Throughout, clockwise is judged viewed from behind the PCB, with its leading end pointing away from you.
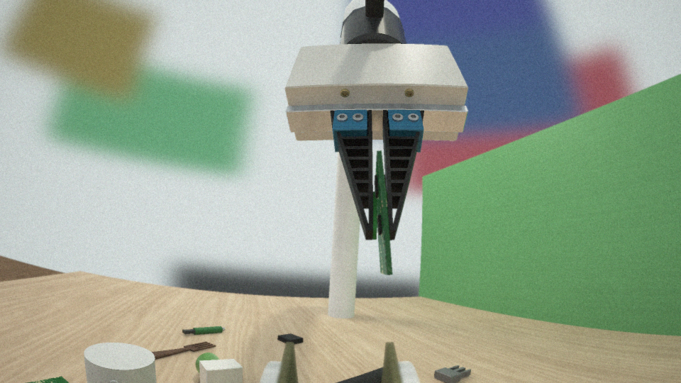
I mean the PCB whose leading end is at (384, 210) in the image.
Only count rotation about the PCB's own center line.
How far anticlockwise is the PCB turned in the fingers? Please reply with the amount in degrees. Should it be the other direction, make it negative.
-5
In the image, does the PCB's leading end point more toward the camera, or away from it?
Toward
